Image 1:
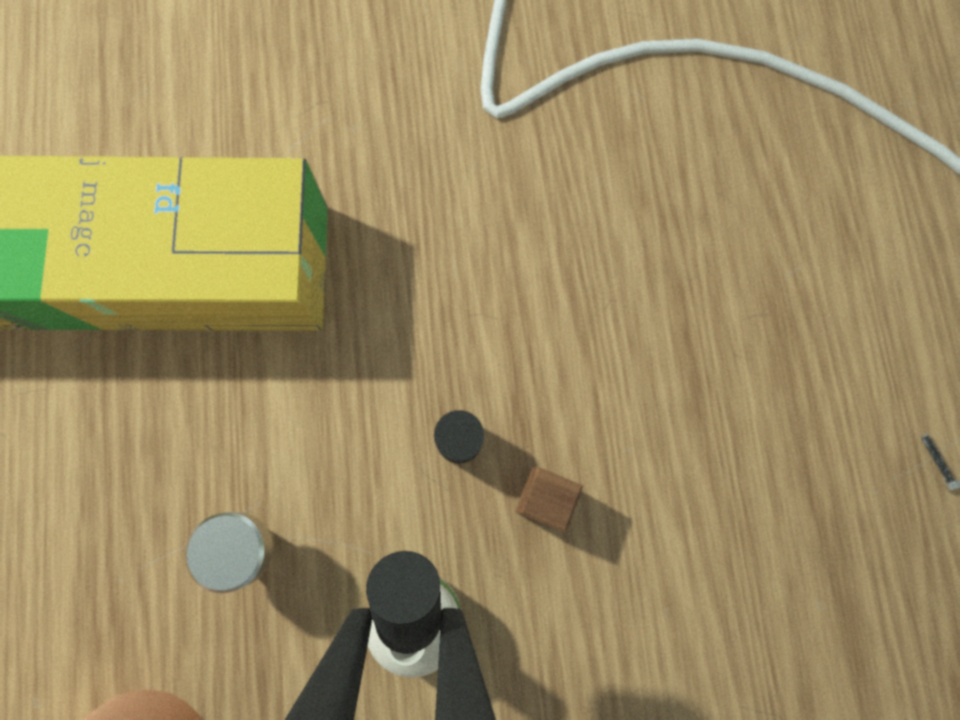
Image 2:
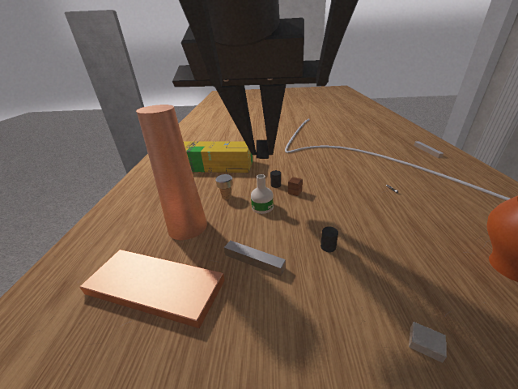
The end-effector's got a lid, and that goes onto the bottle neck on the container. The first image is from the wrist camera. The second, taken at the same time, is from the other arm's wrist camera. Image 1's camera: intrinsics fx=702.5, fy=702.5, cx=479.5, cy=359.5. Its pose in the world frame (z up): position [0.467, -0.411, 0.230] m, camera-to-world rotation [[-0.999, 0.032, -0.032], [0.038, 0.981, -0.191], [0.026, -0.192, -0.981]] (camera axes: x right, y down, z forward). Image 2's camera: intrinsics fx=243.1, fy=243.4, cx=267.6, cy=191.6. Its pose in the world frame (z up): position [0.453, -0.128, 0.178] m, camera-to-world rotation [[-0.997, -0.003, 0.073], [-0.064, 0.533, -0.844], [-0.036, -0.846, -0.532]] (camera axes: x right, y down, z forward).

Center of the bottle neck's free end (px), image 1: (405, 645)
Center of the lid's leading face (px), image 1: (408, 619)
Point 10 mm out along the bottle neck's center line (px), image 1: (402, 653)
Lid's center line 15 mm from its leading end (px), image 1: (404, 595)
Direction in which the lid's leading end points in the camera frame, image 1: [-0.03, 0.63, 0.78]
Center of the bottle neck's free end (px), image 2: (260, 176)
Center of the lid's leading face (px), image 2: (262, 158)
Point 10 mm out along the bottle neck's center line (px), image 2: (260, 168)
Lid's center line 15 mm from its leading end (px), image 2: (262, 145)
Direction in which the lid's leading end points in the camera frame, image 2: [-0.02, 1.00, 0.08]
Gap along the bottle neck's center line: 19 mm
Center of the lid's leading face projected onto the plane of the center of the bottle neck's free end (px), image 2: (263, 172)
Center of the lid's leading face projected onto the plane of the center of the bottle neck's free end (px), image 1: (413, 606)
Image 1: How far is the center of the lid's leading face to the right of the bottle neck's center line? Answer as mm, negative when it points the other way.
2
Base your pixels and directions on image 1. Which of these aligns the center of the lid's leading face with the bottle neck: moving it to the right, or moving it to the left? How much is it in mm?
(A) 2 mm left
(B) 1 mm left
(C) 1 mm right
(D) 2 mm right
A
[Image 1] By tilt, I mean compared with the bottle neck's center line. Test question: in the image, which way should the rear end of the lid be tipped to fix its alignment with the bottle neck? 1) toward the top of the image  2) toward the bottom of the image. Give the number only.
2
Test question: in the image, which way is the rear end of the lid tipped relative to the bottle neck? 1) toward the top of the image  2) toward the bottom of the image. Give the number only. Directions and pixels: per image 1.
1
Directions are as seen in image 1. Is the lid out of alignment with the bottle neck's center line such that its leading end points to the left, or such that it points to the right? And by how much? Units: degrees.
0°
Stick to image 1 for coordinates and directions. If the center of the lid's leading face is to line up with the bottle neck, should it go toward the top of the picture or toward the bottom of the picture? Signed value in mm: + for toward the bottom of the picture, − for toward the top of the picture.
9
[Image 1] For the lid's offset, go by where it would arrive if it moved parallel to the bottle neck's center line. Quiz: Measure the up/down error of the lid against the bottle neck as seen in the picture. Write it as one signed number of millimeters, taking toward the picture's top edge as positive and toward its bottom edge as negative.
+9 mm
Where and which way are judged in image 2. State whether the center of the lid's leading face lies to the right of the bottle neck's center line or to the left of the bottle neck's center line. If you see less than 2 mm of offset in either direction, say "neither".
Right
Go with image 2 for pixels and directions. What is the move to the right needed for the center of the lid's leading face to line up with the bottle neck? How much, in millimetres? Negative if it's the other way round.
-3
